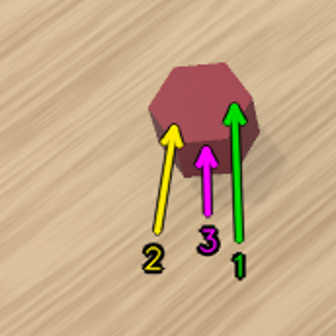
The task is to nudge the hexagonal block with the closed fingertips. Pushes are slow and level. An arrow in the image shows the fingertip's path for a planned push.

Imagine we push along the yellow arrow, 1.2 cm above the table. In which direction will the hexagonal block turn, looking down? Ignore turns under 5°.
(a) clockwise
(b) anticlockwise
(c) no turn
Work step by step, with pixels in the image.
The push goes from [157, 231] to [174, 128].
In the image, it goes mostly up.
The center of mass is at [204, 120].
The push's line passes left of the center of mass.
Pushing up, left of the center of mass, turns it clockwise.
Answer: a
